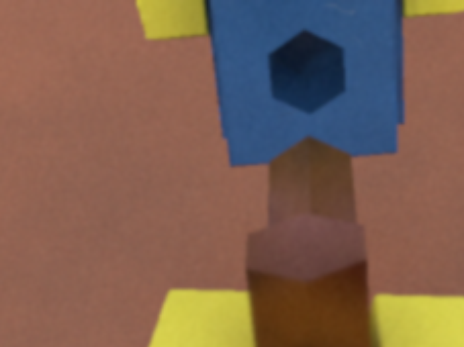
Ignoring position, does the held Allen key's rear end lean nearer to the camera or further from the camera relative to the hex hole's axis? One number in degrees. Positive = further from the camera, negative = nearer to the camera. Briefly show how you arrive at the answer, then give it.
If it were straight, the held Allen key would be seen about 26° from end-on
It's seen about 26° from end-on
Its rear end leans 26 - 26 = 0°
Answer: 0
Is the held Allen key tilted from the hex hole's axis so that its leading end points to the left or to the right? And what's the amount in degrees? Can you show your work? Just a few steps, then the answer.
Leading end at (311, 177)
20 mm back along its center line: (314, 289)
If it were straight, that would be at (315, 289)
The difference has a component of 0.2 px to the left
At about 12.63 px/mm, that's 0.2 / 12.63 = 0.0 mm
Its rear end leans asin(0.0 / 20) = 0° that way
Answer: 0°
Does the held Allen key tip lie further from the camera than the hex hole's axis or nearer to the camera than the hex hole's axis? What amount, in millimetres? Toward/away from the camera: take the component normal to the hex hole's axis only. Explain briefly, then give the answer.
Leading end at (311, 177), hex hole at (307, 73)
Gap along the axis ≈ 19.7 mm
Pushed straight in, it lands at (309, 93)
Its miss has a component of 20.7 px further from the camera
Scale that way ≈ 9.42 px/mm
Offset = 20.7 / 9.42 = 2.2 mm
Answer: Further, 2.2 mm
